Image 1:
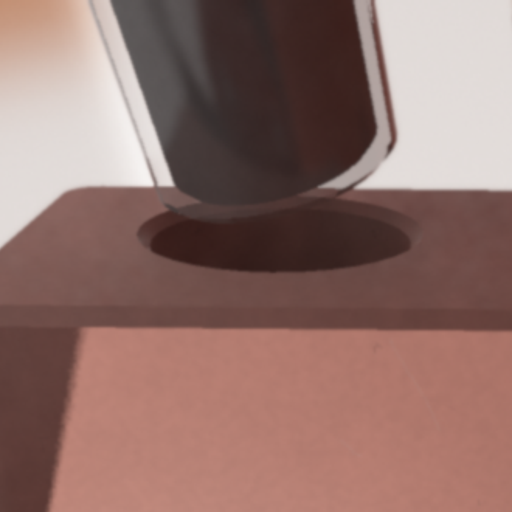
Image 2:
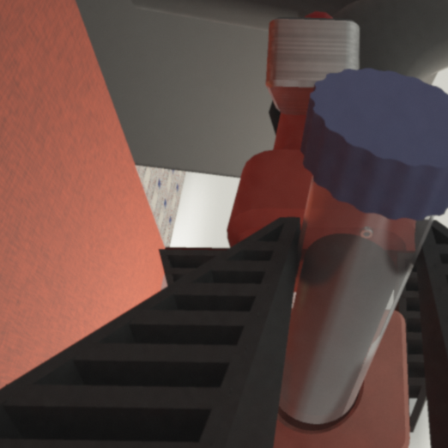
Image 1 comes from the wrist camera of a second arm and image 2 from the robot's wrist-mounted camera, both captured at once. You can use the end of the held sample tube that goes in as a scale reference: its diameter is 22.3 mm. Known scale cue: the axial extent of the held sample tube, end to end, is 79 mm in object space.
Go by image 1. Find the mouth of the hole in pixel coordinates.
(281, 228)

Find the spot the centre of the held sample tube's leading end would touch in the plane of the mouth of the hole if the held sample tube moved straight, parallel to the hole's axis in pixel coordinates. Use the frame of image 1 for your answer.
(279, 223)

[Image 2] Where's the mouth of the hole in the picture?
(315, 381)

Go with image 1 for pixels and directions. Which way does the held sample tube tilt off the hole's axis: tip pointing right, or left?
right

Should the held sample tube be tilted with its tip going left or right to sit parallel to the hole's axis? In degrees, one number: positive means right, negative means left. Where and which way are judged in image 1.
-13

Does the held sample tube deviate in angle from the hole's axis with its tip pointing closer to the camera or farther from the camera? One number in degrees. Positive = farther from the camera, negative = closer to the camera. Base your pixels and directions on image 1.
10

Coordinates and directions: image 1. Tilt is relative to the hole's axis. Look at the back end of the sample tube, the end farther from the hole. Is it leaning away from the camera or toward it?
Toward it

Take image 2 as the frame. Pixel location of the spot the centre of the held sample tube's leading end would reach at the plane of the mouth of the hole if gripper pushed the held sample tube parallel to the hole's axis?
(315, 389)

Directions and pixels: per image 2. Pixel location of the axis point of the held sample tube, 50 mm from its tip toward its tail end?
(357, 245)

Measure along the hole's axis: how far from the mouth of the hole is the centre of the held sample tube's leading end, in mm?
4.9 mm

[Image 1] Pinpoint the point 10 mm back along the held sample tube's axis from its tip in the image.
(248, 55)

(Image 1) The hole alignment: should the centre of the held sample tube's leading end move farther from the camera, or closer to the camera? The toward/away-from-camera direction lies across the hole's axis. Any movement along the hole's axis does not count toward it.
closer

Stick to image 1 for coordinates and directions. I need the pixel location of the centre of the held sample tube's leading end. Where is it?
(278, 169)

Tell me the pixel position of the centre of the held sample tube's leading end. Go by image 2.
(314, 382)

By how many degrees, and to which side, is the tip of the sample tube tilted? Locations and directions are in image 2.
15° to the left
